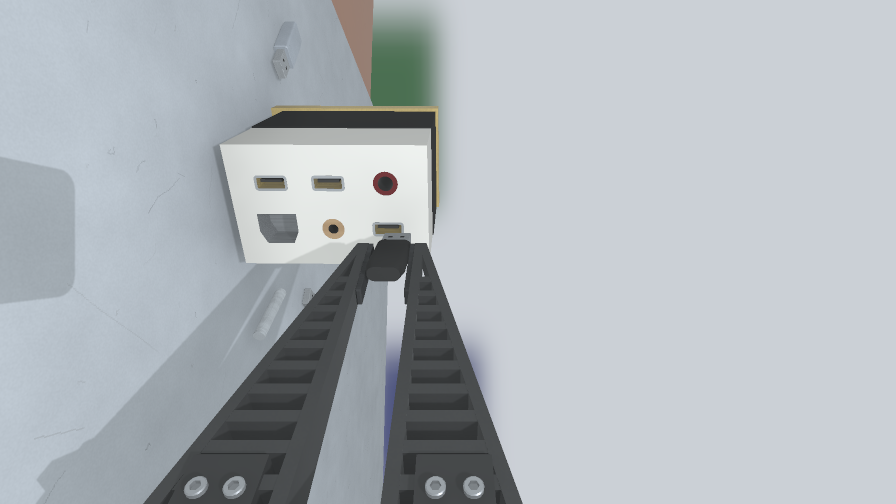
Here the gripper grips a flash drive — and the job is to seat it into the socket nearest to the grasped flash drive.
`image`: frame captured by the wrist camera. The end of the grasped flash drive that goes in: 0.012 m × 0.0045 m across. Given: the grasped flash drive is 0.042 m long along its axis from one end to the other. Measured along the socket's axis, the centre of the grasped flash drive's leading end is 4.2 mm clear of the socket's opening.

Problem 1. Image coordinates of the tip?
[398, 237]
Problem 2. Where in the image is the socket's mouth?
[388, 229]
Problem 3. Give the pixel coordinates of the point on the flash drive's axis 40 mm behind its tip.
[384, 272]
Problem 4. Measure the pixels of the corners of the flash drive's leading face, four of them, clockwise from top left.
[384, 232], [411, 232], [411, 242], [385, 241]
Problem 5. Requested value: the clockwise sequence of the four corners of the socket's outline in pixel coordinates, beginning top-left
[374, 224], [401, 224], [401, 234], [375, 234]
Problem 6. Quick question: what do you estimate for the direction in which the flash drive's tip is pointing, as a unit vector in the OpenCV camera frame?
[0.03, -0.36, 0.93]
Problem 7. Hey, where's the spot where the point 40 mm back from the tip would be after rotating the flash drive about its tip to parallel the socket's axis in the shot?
[386, 281]
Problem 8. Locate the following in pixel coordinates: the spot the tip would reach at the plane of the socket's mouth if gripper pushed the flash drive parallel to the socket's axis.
[399, 233]
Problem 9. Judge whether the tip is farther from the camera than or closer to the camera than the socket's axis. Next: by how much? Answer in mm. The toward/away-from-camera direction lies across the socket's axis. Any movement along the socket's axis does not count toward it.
Farther, 0.5 mm
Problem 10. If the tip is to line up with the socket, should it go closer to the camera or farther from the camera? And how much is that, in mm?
Closer, 0.5 mm
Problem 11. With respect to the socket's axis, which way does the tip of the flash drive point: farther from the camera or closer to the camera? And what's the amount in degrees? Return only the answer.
Farther, 5 deg
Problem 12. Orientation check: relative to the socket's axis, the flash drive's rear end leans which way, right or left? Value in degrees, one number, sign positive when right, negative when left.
-3
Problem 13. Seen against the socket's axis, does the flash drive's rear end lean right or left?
Left
